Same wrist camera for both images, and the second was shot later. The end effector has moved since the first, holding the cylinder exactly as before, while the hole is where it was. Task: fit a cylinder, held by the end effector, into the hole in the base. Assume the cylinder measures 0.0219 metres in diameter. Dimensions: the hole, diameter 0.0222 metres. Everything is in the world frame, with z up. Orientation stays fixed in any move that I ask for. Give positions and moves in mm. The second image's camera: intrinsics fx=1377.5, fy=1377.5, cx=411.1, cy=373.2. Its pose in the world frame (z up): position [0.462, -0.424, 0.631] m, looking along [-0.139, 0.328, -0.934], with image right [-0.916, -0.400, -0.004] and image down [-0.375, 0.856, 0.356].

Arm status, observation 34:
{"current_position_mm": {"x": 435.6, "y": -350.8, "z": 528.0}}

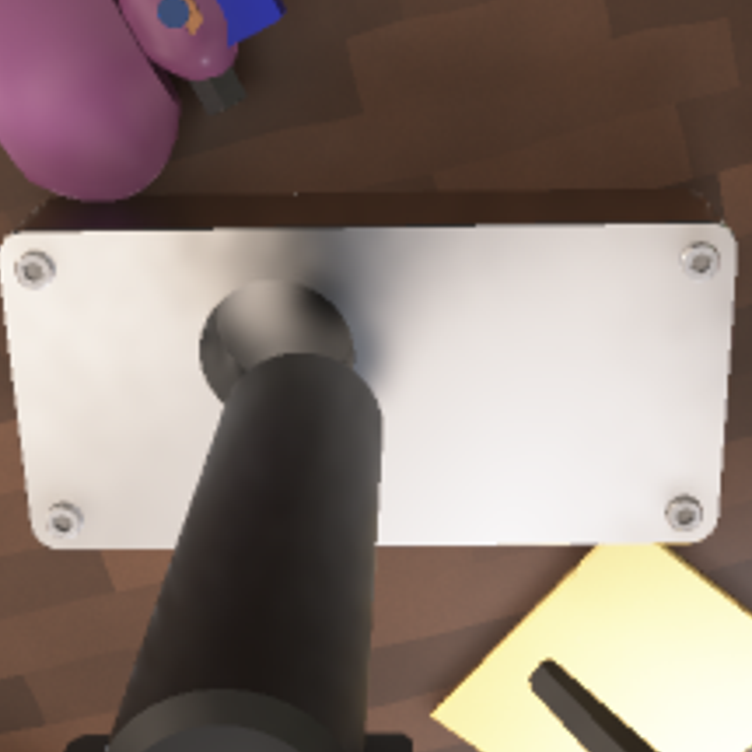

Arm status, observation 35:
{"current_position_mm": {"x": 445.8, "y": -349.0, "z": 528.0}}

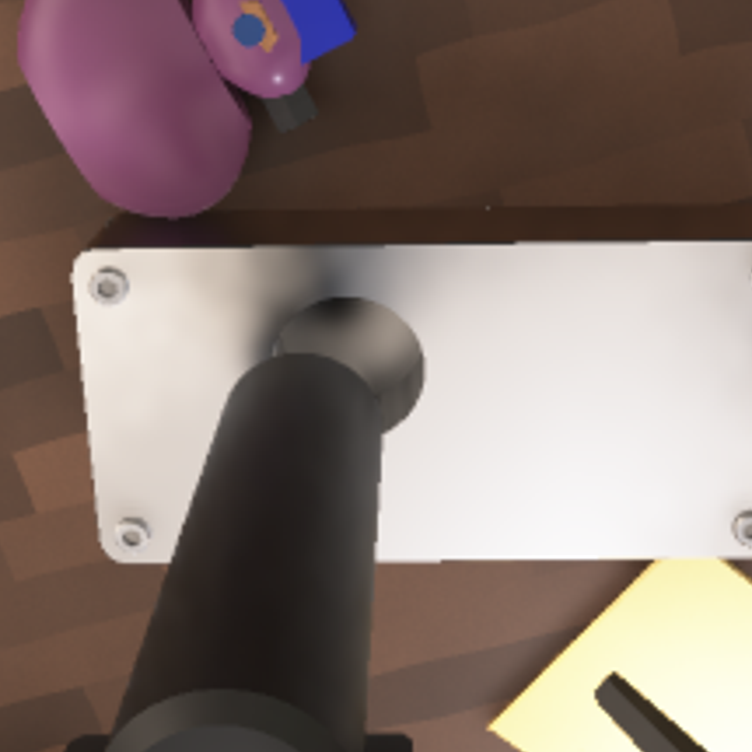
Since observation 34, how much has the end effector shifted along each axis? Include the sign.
{"x": 10.2, "y": 1.8, "z": 0.0}
